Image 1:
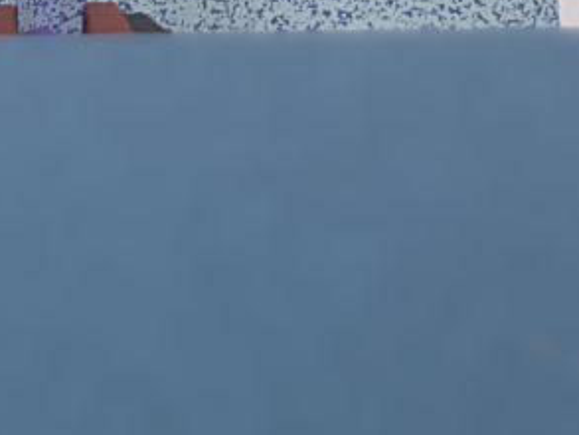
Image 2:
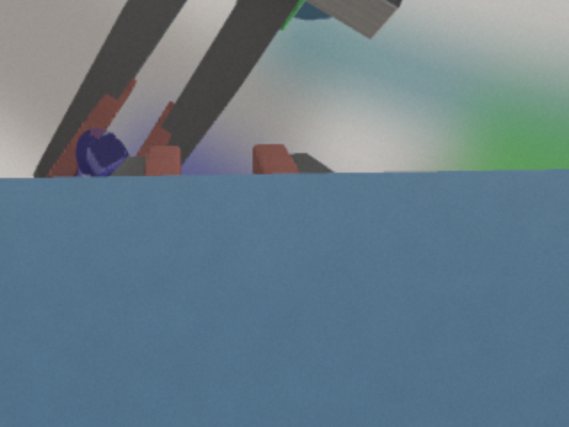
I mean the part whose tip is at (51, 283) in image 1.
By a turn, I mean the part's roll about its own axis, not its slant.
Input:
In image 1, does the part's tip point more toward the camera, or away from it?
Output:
away
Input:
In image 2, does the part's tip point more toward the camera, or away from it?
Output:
toward
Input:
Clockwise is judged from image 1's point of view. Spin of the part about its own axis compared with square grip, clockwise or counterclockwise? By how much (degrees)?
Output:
counterclockwise, 27.7°
